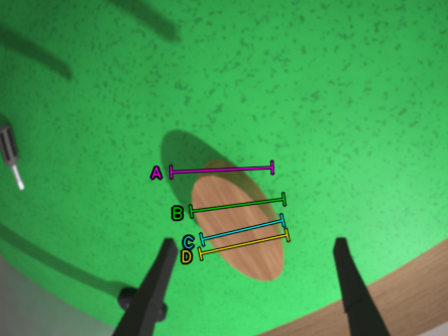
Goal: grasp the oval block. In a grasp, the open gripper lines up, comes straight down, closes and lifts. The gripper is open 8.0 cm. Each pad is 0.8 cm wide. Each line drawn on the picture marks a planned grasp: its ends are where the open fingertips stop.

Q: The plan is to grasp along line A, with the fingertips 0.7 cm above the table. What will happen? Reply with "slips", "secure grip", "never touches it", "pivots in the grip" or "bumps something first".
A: slips
